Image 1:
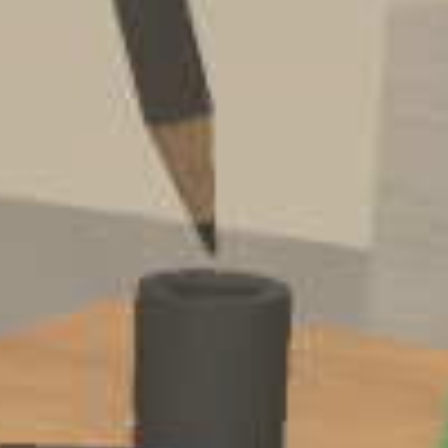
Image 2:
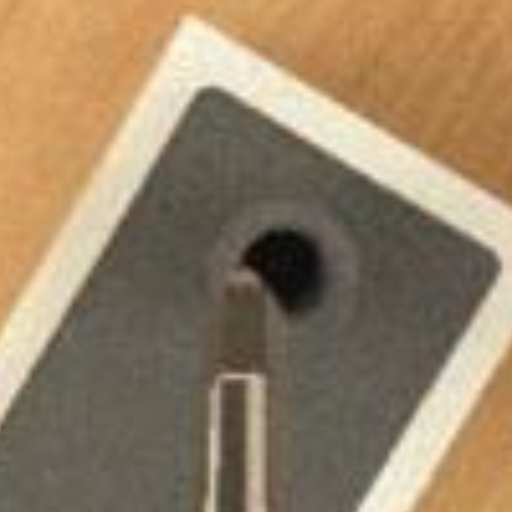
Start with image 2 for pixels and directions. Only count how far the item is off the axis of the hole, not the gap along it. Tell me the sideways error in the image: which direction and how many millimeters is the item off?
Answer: Left, 3.7 mm
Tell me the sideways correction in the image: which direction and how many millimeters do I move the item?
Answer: Right, 3.7 mm
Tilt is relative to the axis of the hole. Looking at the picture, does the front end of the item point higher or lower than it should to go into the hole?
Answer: higher
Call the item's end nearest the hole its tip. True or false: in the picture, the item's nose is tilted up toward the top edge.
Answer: True
